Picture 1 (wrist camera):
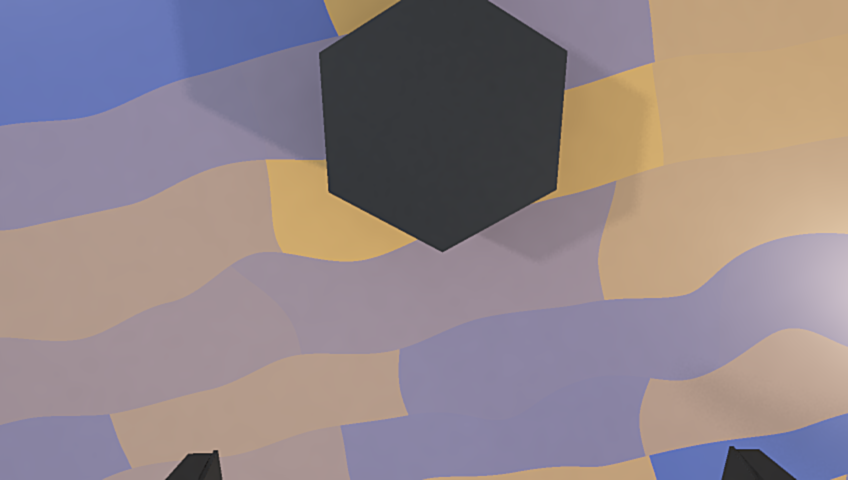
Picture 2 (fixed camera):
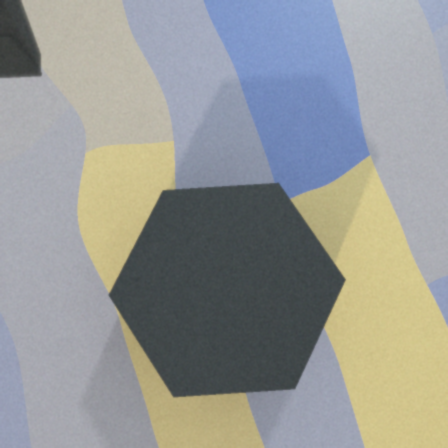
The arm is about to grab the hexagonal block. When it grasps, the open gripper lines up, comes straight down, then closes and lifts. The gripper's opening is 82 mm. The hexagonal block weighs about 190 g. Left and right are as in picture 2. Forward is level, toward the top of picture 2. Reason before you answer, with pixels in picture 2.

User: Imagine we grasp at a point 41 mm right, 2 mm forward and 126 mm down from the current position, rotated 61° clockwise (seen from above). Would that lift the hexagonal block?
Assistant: Open fingertips: (139, 346) and (313, 237)
Their height above the table: 22 mm
Way in: clear.
The fingers overlap it by 20 mm from their tips.
Width at the pads: 75 mm
Once gripped, the pads press on it head-on.
Weight: about 190 g
Center of mass: (227, 289), 1 mm horizontally from the middle of where it's gripped
The pads can hold that.
Answer: Yes
